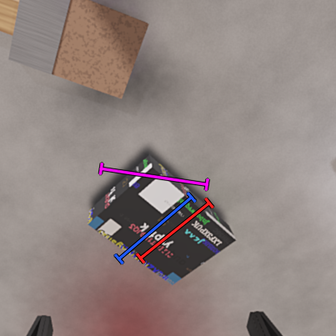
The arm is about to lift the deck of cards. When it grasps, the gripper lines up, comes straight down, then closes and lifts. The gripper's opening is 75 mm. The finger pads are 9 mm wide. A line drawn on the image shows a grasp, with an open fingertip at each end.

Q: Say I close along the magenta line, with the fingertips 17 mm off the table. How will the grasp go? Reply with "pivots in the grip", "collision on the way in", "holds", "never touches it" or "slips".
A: slips
